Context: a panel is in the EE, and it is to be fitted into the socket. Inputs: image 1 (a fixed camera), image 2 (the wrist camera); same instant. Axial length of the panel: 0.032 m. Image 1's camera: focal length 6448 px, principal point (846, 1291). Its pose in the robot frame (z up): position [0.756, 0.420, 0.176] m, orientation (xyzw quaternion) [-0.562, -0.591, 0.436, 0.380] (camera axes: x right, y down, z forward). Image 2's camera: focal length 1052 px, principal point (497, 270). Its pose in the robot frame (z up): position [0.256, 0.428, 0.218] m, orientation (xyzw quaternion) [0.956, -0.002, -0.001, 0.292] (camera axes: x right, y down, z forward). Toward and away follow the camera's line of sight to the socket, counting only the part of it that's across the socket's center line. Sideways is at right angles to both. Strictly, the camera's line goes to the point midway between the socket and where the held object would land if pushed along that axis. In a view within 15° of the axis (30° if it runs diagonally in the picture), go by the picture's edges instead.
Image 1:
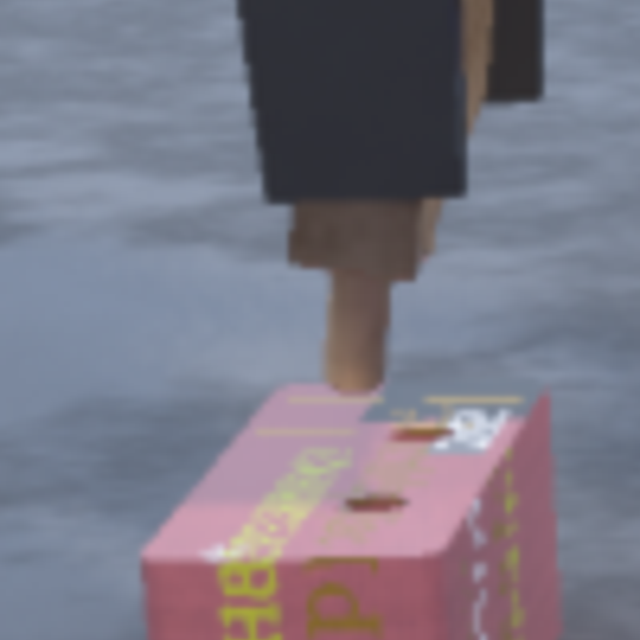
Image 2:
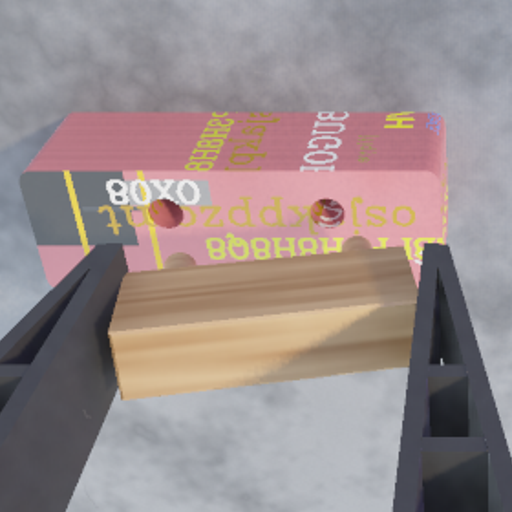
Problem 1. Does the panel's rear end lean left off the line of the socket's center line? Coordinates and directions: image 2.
no
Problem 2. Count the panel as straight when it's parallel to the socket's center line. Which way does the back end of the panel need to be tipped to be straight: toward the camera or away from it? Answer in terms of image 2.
The back end needs to be tipped away from the camera.
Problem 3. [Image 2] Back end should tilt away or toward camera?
away
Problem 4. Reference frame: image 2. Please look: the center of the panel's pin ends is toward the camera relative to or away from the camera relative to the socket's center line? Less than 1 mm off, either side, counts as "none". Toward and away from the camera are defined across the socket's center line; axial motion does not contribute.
toward
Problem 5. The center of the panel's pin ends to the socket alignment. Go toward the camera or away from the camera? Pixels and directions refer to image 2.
away
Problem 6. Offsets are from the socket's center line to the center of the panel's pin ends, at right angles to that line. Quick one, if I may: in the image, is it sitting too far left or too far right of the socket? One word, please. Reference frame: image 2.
right
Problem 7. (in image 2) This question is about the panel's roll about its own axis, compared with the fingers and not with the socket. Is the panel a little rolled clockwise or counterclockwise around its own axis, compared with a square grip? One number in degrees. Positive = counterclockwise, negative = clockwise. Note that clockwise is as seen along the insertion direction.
1
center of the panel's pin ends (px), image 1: (378, 317)
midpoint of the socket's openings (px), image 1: (397, 468)
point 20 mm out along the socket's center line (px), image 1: (383, 237)
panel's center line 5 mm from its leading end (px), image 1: (383, 262)
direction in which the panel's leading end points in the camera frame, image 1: [-0.11, 0.84, 0.53]
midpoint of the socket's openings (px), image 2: (246, 213)
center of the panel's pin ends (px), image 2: (270, 257)
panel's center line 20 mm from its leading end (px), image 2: (271, 310)
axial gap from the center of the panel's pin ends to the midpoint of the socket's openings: 14.4 mm
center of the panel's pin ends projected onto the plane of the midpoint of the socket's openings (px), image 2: (284, 212)
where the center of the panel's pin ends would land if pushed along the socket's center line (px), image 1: (389, 485)
